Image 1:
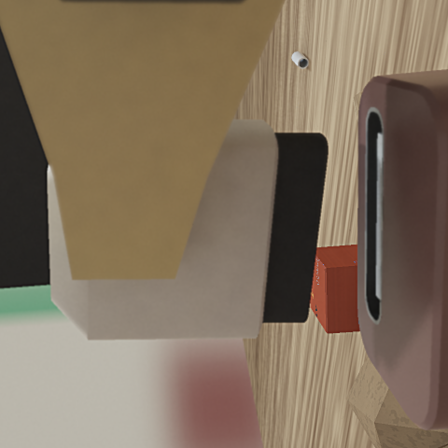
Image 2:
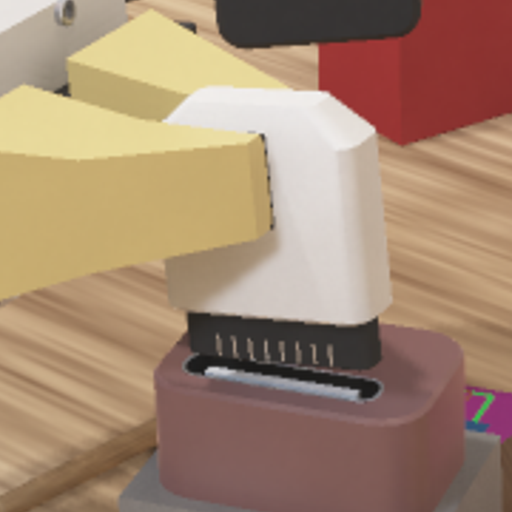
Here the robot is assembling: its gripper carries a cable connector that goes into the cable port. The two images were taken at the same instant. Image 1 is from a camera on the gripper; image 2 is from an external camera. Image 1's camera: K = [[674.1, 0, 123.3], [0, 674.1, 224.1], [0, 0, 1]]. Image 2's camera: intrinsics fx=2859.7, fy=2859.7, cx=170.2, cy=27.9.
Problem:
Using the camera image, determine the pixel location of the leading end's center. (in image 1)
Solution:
(312, 231)
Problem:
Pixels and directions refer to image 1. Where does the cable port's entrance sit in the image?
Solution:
(373, 219)
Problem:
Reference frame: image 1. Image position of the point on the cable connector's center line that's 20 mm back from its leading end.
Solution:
(194, 231)
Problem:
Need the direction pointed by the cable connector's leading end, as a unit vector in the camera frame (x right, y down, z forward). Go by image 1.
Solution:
[1.00, 0.00, 0.04]
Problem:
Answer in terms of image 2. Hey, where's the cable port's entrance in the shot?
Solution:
(281, 376)
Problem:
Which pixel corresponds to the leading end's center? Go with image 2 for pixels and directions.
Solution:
(285, 355)
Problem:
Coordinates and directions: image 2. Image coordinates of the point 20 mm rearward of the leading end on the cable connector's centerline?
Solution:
(272, 239)
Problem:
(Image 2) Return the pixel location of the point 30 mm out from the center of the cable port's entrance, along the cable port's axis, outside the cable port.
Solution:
(276, 212)
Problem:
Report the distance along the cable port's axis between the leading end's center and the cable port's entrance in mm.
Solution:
8.1 mm
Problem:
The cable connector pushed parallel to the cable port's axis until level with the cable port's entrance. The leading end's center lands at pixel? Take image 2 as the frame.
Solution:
(286, 398)
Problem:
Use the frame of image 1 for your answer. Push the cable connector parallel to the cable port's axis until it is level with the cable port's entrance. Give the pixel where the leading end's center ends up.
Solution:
(360, 227)
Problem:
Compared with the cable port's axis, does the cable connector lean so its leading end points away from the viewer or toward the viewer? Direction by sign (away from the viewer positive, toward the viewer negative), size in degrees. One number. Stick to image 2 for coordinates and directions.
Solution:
-6
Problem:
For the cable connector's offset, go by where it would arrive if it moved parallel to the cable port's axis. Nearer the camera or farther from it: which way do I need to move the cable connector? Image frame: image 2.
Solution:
Farther from it.
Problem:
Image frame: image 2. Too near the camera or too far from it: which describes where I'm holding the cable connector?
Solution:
Too near the camera.
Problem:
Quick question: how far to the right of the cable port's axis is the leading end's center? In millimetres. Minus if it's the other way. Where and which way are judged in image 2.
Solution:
+0.6
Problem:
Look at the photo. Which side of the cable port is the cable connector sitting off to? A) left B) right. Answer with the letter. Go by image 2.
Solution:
B
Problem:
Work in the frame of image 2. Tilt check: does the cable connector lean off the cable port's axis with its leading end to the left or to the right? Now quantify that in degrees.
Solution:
right, 4 degrees
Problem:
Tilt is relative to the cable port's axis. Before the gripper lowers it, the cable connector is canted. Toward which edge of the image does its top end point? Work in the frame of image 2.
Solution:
Left
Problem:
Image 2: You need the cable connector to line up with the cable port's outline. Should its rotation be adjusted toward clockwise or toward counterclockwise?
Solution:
It should be adjusted toward counterclockwise.
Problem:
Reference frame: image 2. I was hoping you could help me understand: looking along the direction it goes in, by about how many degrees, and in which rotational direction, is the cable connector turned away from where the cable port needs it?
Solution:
5° clockwise
